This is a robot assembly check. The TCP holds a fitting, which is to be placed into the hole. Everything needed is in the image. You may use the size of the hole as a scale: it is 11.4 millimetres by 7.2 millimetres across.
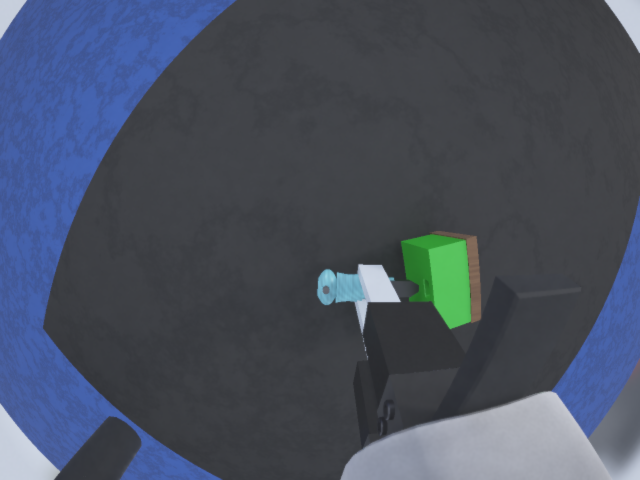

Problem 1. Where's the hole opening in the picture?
(426, 289)
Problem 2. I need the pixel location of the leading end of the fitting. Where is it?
(418, 288)
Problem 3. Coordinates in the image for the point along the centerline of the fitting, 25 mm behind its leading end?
(378, 288)
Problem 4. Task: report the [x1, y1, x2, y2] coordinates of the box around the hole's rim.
[423, 278, 430, 300]
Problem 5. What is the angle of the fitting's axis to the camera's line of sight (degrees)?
67
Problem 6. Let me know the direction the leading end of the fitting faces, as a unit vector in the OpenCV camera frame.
[1.00, 0.04, 0.01]
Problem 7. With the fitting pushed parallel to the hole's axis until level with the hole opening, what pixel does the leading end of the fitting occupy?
(423, 287)
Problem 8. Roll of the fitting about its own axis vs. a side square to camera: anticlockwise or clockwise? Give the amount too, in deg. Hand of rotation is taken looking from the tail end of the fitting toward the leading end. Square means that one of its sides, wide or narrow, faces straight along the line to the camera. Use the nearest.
Hard to tell from this view: probably between 25° clockwise and 4° anticlockwise. A closer look or another angle would help.
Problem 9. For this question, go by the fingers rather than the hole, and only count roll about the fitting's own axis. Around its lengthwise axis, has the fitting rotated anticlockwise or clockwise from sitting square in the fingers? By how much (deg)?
Unclear from this view: probably between 9° anticlockwise and 38° anticlockwise. A closer look or another angle would help.
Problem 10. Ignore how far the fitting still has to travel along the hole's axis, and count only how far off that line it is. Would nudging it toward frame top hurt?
Yes
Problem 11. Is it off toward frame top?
Yes
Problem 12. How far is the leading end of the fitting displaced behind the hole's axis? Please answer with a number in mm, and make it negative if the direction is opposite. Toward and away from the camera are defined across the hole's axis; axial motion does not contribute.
5.2
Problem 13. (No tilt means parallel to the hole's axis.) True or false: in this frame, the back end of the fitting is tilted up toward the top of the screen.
True
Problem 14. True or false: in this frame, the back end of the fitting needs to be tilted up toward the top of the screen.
False
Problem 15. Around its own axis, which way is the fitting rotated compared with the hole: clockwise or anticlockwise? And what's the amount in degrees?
Can't tell exactly from this view: probably between 14° clockwise and 14° anticlockwise. I'd look again from closer, or from another side.
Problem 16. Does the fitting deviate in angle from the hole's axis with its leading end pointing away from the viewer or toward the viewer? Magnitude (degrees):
4° away
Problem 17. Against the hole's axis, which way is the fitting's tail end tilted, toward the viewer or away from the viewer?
Toward
